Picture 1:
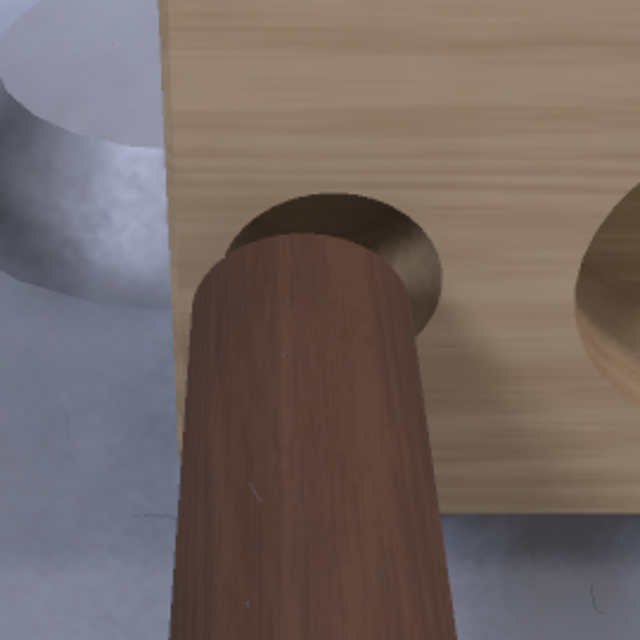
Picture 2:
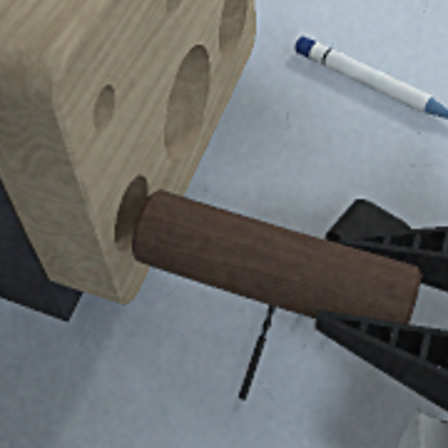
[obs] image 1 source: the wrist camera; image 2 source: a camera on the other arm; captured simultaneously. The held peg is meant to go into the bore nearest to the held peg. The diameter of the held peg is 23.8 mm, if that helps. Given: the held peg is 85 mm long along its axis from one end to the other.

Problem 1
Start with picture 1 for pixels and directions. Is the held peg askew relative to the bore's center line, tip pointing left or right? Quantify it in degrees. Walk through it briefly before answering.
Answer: Tip at (300, 306)
30 mm back along its center line: (308, 545)
If it were straight, that would be at (310, 527)
The difference has a component of 2.8 px left
At about 11.31 px/mm, that's 2.8 / 11.31 = 0.2 mm
Its tail end leans asin(0.2 / 30) = 0° that way
Answer: 0 deg

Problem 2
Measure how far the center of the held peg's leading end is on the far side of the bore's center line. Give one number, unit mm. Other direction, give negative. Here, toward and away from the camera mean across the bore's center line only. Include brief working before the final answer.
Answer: Picture 1: tip at (300, 306), bore at (330, 285)
Picture 2: tip at (145, 224), bore at (132, 214)
Let g be the gap along the axis, d the offset away from picture 1's camera, and s the offset to the right in picture 1
s ≈ -3.5 mm
In picture 1 it looks 2.1 mm out along the axis: 0.62 g + 0.78 d + 0.02 s = 2.1
In picture 2 it looks 4.8 mm out along the axis: 0.94 g + 0.31 d + 0.15 s = 4.8
Solving: g = 6.4 mm, d = -2.3 mm
Answer: -2.3

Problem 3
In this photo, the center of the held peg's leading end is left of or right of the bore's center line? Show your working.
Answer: Tip at (300, 306), bore at (330, 285)
Gap along the axis ≈ 6.4 mm
Pushed straight in, it lands at (299, 270)
Its miss has a component of 30.3 px left
Scale that way ≈ 8.76 px/mm
Offset = 30.3 / 8.76 = 3.5 mm
Answer: Left

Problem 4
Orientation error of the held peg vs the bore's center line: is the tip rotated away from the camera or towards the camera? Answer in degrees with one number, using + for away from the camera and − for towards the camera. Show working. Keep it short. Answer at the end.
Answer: Tip at (300, 306)
30 mm back along its center line: (308, 545)
If it were straight, that would be at (310, 527)
The difference has a component of 18.9 px away from the camera
At about 7.87 px/mm, that's 18.9 / 7.87 = 2.4 mm
Its tail end leans asin(2.4 / 30) = 5° that way, so its tip points towards the camera
Answer: -5

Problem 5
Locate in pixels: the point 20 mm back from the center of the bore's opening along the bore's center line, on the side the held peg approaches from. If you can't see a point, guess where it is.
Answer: (340, 411)

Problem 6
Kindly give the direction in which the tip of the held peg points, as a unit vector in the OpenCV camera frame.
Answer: [0.00, -0.55, 0.84]

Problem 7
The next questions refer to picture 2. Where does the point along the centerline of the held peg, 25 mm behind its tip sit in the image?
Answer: (220, 248)

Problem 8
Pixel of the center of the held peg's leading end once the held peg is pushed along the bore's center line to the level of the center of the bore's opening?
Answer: (126, 219)
